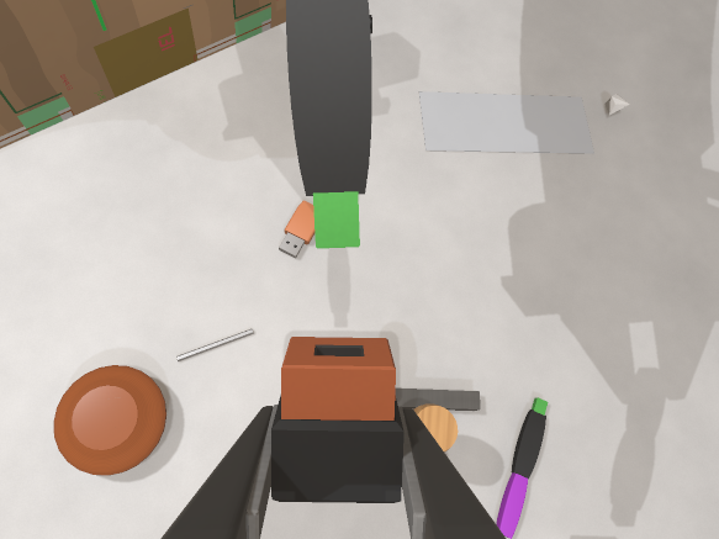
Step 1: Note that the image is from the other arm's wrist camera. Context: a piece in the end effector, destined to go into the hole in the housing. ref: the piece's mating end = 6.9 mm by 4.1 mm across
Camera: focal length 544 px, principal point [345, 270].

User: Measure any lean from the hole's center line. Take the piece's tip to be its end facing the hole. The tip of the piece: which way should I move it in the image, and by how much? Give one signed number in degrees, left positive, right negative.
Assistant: 3°
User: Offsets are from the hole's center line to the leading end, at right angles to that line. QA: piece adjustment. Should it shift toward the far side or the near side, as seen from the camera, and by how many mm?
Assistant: Far side, 5 mm
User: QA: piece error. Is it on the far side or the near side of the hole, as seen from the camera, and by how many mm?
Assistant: Near side, 5 mm
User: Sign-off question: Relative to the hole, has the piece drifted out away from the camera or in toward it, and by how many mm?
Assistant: In toward the camera, 5 mm
